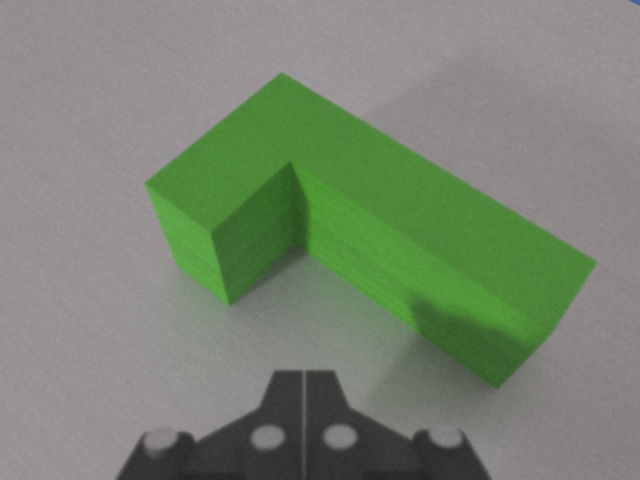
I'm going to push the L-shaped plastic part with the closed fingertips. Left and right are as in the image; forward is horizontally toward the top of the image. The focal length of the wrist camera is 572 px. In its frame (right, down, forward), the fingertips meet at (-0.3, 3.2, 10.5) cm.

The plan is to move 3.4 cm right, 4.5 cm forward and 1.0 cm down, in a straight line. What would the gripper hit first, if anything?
The L-shaped plastic part

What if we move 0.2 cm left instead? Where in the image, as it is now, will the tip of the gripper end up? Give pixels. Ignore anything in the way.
(295, 416)
